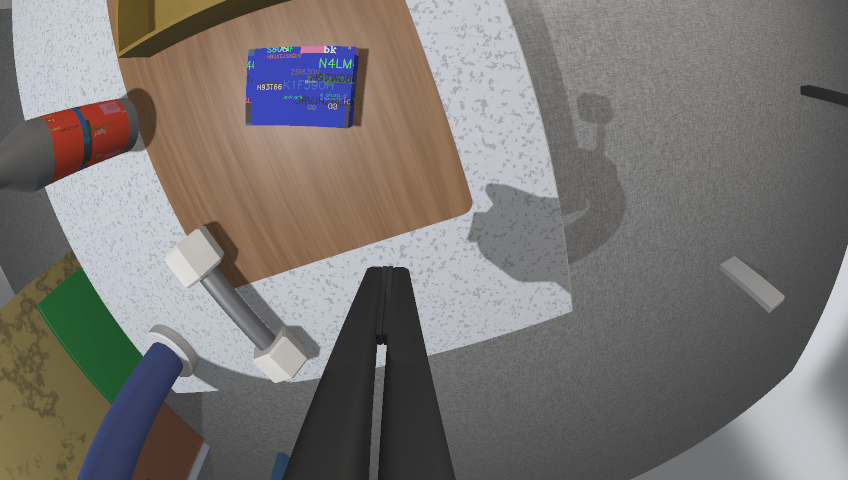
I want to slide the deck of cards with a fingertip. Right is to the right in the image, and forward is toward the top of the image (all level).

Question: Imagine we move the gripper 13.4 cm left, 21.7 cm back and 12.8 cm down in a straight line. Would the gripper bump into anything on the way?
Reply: Yes.
